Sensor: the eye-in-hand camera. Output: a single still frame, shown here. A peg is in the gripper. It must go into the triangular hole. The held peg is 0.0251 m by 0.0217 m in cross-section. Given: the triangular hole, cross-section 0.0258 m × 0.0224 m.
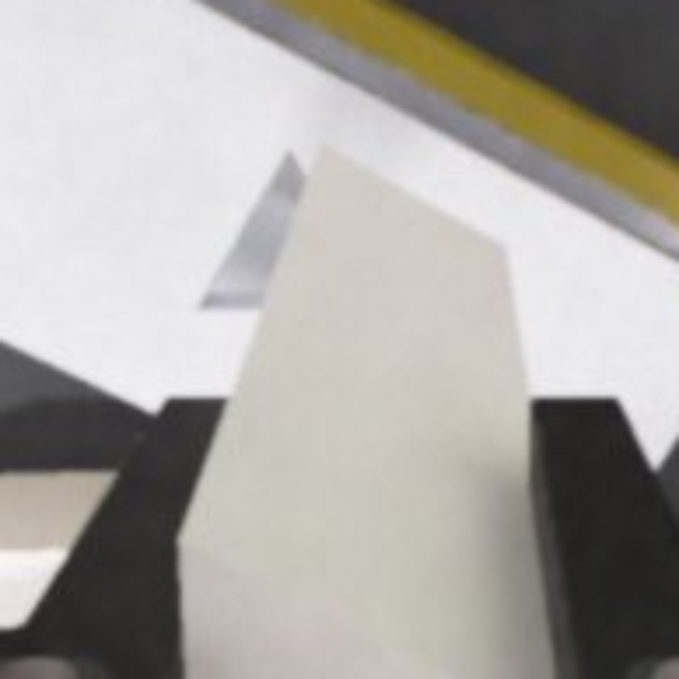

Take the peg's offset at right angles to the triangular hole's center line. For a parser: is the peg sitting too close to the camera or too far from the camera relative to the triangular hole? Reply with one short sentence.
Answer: It is too close to the camera.
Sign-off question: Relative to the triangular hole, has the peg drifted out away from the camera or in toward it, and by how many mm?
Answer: In toward the camera, 10 mm
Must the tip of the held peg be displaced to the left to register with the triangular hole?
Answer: yes
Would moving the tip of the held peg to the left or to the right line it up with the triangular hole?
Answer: left
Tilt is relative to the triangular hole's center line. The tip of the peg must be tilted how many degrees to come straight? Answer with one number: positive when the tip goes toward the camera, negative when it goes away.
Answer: +2°
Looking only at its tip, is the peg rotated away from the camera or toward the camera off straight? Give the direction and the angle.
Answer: Away from the camera, 2°
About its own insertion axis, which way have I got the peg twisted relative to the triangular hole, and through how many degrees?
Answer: Counterclockwise, through 30 degrees.
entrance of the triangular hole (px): (293, 255)
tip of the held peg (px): (383, 245)
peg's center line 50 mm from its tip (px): (361, 427)
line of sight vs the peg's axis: 18°
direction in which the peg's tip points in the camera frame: [0.00, -0.23, 0.97]
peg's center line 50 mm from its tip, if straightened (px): (396, 449)
